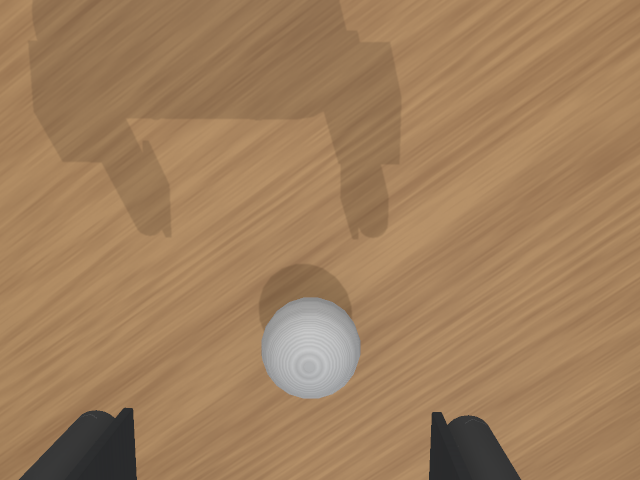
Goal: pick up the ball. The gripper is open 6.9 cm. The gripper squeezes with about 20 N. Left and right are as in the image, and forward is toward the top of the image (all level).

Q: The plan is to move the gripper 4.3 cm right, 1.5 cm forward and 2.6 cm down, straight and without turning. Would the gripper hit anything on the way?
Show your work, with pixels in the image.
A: Path of the gripper's tip: (282, 449) to (442, 347)
Height above the table: 10.1 cm to 7.5 cm
Nothing is in the way.
Answer: No.

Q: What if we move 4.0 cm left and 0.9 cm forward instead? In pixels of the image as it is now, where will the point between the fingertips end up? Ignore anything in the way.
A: (112, 412)

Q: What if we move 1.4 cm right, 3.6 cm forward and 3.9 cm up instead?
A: (352, 375)

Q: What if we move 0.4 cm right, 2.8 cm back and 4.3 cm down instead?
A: (308, 457)
